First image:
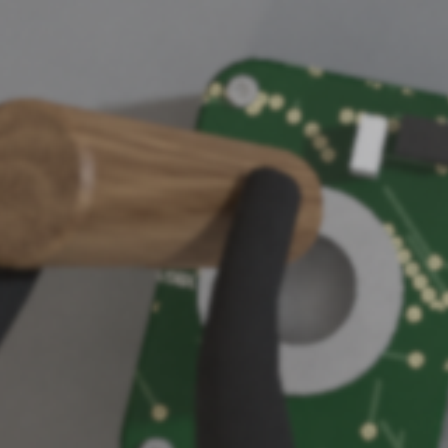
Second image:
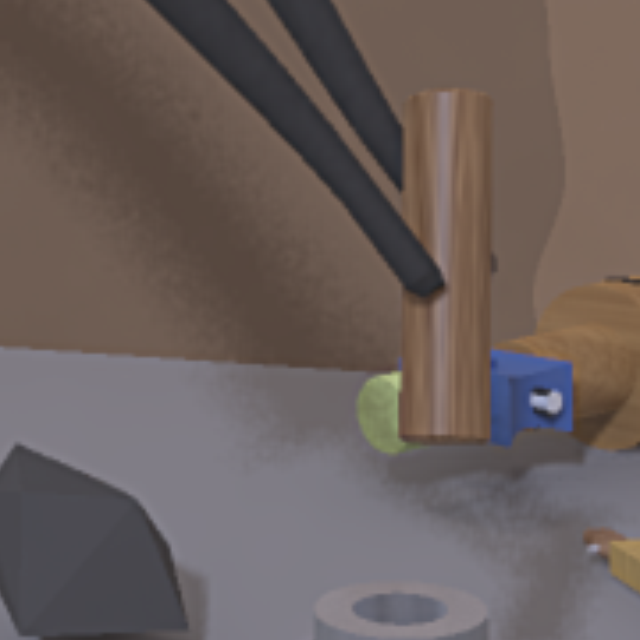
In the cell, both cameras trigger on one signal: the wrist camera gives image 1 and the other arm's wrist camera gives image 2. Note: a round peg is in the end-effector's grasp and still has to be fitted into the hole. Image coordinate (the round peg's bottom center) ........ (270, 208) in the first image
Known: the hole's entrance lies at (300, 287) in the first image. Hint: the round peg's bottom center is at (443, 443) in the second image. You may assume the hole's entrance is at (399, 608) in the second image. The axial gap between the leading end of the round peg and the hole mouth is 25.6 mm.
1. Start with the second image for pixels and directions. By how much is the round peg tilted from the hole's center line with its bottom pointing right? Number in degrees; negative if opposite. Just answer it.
-2
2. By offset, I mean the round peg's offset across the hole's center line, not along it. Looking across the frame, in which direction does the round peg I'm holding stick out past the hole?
To the right.
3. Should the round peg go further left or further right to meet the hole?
left
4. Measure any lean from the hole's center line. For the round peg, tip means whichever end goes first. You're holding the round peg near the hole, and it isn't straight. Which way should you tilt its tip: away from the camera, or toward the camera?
away
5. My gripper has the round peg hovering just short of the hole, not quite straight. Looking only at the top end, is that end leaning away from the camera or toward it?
Away from the camera.
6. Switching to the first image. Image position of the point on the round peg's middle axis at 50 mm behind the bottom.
(27, 182)
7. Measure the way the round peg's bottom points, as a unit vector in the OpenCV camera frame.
[0.27, 0.20, 0.94]
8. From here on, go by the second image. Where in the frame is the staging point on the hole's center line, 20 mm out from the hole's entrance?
(395, 479)
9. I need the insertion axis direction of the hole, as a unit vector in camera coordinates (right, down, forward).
[0.07, 0.99, 0.16]
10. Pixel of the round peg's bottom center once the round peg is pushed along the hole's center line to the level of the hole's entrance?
(448, 610)
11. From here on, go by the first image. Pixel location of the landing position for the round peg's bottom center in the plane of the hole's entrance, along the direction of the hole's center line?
(283, 233)
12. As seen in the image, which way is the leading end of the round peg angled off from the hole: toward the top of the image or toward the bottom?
top
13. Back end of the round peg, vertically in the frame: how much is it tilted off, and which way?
4°, down
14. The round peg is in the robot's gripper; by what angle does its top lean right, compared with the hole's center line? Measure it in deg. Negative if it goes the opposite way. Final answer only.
-18
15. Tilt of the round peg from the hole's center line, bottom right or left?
right
